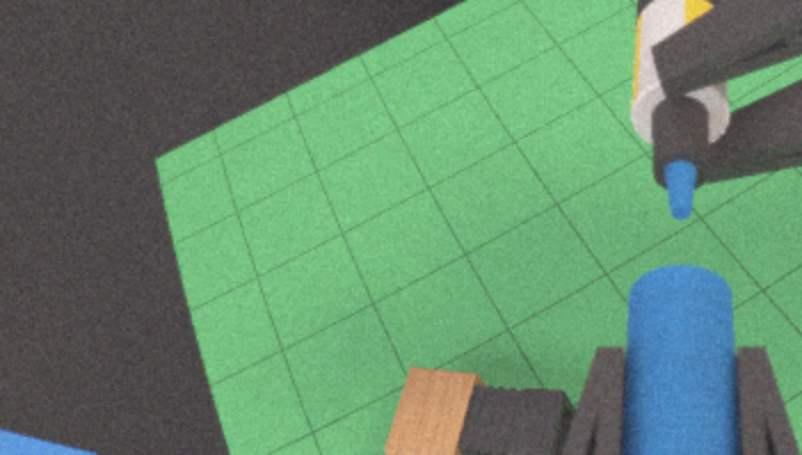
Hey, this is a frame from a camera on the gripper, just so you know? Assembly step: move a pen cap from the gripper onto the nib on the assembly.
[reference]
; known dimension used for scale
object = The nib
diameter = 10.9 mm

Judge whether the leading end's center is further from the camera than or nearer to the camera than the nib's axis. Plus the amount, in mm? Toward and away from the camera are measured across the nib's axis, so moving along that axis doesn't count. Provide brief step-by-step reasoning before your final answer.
Leading end at (680, 297), nib at (681, 213)
Gap along the axis ≈ 22.9 mm
Pushed straight on, it lands at (680, 191)
Its miss has a component of 21.8 px nearer to the camera
Scale that way ≈ 4.25 px/mm
Offset = 21.8 / 4.25 = 5.1 mm
Answer: 5.1 mm nearer
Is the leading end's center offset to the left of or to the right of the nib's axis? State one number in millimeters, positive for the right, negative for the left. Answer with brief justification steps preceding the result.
Leading end at (680, 297), nib at (681, 213)
Gap along the axis ≈ 22.9 mm
Pushed straight on, it lands at (680, 191)
Its miss has a component of 0.7 px to the left
Scale that way ≈ 6.05 px/mm
Offset = 0.7 / 6.05 = 0.1 mm
Answer: -0.1
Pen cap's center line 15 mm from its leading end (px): (680, 378)
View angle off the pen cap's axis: 50°
